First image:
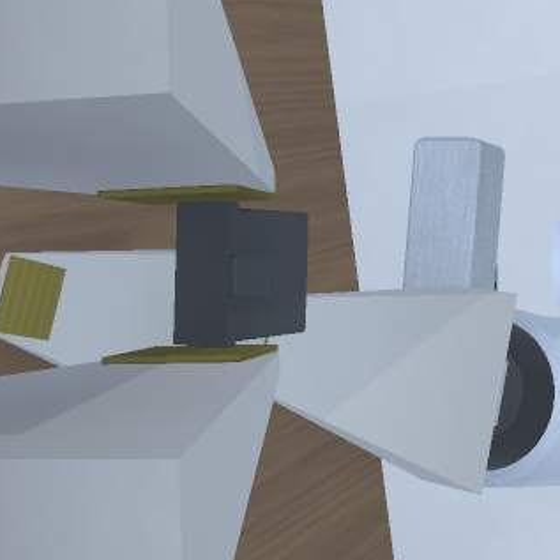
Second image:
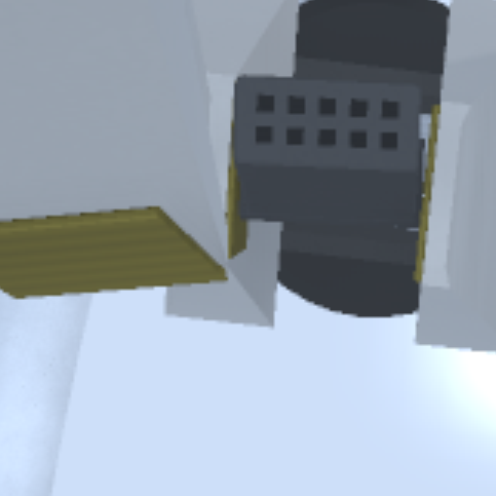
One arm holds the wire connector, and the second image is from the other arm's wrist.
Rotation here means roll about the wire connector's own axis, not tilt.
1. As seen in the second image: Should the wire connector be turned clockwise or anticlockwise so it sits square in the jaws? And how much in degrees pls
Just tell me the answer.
Clockwise, 4.0 degrees
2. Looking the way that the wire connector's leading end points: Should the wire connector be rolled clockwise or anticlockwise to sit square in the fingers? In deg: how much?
Anticlockwise, 4.0 degrees
